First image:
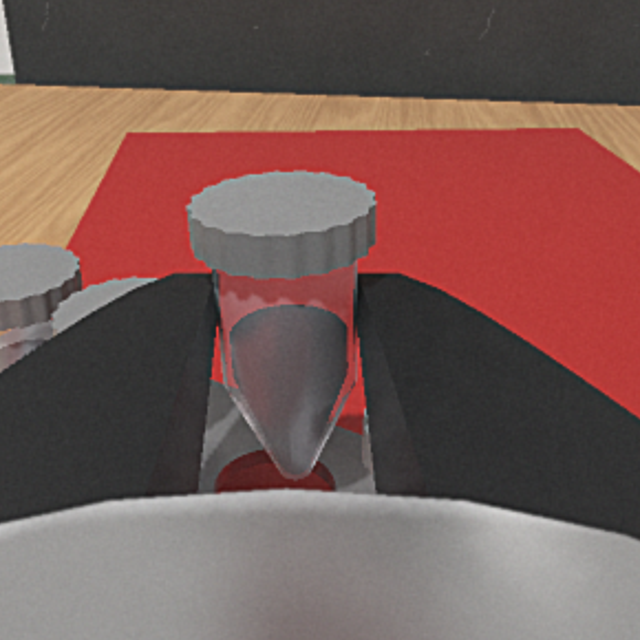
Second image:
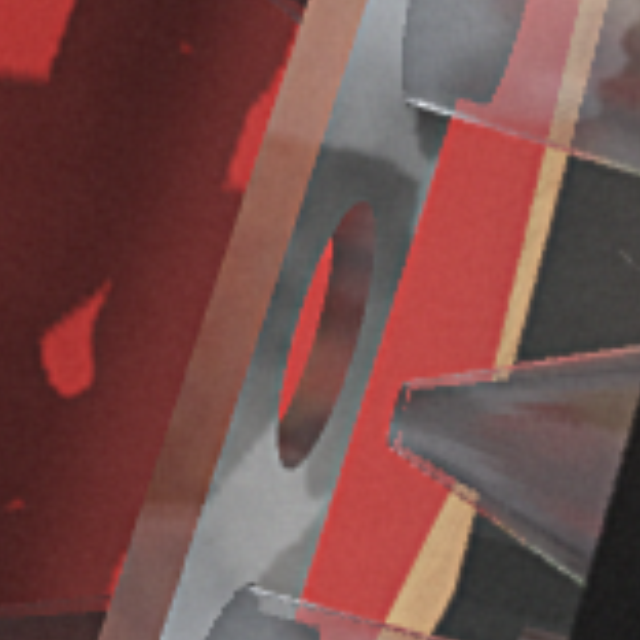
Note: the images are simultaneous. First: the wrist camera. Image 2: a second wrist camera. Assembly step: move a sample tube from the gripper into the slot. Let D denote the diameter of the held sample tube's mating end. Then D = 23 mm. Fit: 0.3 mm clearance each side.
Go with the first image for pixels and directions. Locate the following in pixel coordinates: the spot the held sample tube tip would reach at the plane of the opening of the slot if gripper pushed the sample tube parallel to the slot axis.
[295, 499]
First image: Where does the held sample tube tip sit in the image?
[295, 469]
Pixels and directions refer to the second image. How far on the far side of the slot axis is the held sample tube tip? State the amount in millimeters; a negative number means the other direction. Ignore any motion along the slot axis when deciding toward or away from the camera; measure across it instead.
-0.9
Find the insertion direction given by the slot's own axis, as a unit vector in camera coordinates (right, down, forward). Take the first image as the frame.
[0.00, 0.89, 0.46]
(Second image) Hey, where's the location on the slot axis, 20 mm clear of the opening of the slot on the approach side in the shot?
[559, 403]
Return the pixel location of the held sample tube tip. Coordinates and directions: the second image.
[397, 414]
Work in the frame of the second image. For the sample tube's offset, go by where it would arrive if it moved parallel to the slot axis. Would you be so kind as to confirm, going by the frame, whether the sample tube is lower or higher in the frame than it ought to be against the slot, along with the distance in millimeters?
Lower, 4.8 mm
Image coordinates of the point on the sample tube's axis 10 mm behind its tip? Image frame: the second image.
[514, 442]
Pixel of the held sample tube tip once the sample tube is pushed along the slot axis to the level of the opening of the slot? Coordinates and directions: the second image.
[311, 390]
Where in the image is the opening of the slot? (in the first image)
[274, 488]
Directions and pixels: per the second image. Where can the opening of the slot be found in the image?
[329, 336]
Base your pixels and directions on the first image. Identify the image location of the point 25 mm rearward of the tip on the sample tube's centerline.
[289, 351]
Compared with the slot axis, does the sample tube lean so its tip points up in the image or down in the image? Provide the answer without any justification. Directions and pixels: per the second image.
Down
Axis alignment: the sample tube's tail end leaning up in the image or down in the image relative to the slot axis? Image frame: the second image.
Up
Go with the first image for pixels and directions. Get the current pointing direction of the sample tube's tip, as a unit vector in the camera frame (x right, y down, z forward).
[0.05, 0.90, 0.44]
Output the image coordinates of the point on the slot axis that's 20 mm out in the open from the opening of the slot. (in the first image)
[274, 402]
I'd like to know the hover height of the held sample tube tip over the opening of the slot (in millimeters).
7.4
